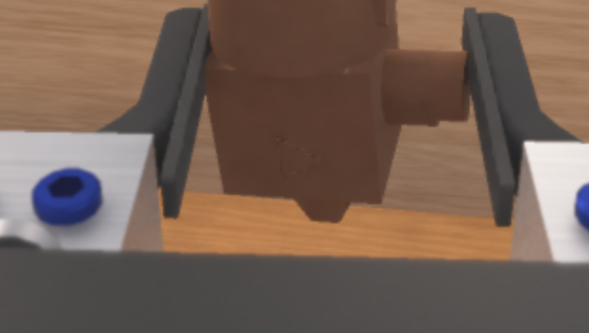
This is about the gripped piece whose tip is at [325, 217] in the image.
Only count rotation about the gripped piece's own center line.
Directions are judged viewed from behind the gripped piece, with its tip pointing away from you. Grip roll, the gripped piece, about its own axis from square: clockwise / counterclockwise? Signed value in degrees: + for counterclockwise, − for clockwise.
-11
